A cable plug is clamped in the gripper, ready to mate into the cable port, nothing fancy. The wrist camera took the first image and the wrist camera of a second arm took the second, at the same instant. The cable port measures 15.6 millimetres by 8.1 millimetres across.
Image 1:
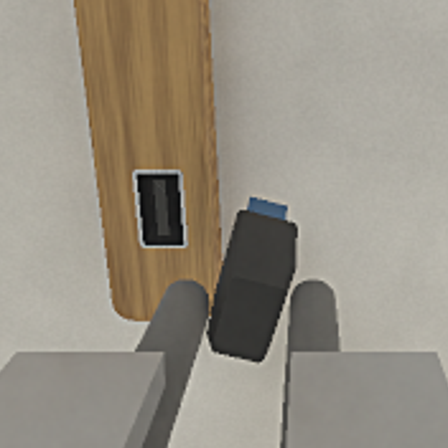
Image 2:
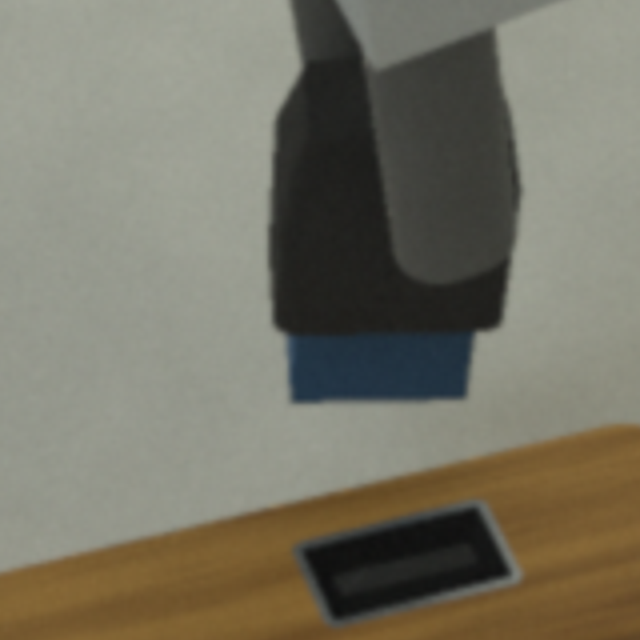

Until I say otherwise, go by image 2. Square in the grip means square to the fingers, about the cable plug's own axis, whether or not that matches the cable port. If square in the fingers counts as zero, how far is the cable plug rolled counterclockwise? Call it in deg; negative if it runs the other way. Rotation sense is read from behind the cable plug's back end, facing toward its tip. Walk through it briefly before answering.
Across its tip, its midline runs from (287,374) to (462,370)
Square in the fingers, that would run from (292,391) to (456,353)
So it's rolled about 16° clockwise
Answer: -16
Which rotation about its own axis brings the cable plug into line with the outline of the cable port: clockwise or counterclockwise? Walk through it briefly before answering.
Across its tip, its midline runs from (287,374) to (462,370)
Matched to the cable port, that would run from (292,391) to (456,353)
So it's rolled about 16° clockwise
Answer: counterclockwise
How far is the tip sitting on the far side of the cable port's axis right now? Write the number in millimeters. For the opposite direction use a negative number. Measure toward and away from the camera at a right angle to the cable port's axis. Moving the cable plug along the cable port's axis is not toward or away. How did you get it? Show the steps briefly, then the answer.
Image 2: tip at (375,372), cable port at (406,562)
Image 1: tip at (258,233), cable port at (160,209)
Let g be the gap along the axis, d the offset away from image 2's camera, and s the offset to the right in image 2
s ≈ -4.3 mm
In image 2 it looks 15.8 mm out along the axis: 0.65 g + 0.76 d + 0.01 s = 15.8
In image 1 it looks 19.1 mm across the axis (right is positive): 1.0 d - 0.03 s = 19.1
Solving: g = 2.2 mm, d = 19.0 mm
Answer: 19.0
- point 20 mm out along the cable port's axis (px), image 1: (140,260)
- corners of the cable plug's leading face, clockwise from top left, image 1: (250,195), (287,205), (267,269), (231,260)
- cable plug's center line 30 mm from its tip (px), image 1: (248,319)
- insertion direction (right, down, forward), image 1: [-0.01, -0.44, 0.90]
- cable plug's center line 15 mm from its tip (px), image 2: (388,243)
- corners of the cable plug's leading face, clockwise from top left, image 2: (285,343), (458,339), (466,402), (290,405)
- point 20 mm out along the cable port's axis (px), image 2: (427,394)
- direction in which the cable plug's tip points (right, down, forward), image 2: [0.03, 0.58, 0.81]
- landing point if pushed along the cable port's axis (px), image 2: (373,389)
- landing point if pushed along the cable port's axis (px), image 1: (259,228)
